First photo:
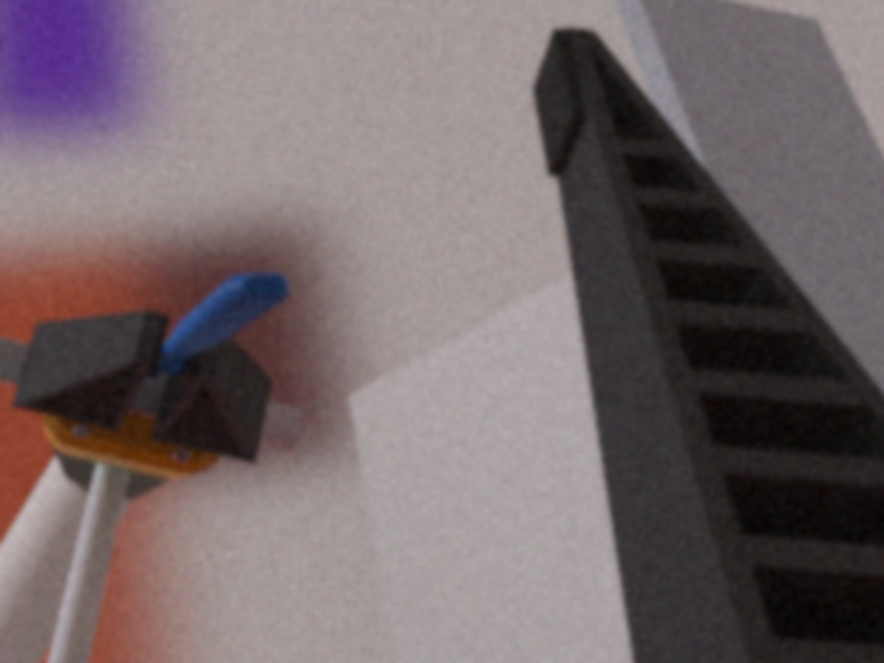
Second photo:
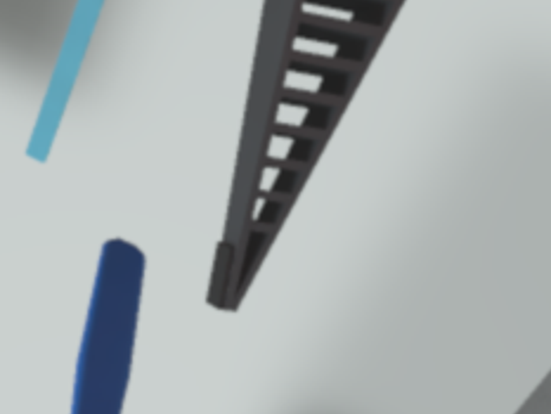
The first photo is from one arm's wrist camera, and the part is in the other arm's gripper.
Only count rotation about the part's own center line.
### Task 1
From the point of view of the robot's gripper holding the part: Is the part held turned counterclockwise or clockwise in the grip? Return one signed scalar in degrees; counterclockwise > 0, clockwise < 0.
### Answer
-18
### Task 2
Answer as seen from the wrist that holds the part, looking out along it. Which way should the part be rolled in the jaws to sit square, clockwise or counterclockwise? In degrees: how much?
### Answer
18 deg counterclockwise
